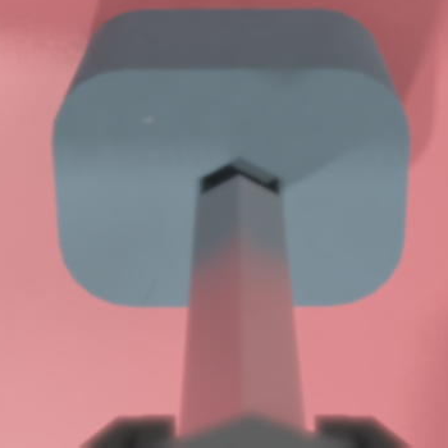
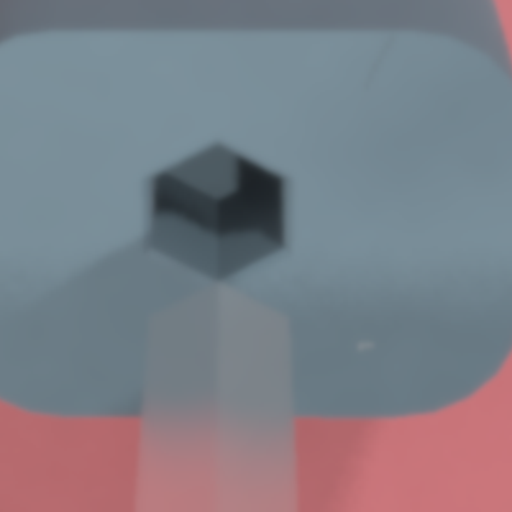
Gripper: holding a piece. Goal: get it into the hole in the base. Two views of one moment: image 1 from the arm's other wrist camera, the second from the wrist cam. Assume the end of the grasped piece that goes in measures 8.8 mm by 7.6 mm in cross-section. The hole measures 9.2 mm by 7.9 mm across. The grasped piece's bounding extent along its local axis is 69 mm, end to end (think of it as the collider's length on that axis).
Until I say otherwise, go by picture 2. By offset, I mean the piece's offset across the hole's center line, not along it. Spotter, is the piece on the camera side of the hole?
No
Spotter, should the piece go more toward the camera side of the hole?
Yes
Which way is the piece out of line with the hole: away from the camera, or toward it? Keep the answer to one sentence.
It is out of line away from the camera.
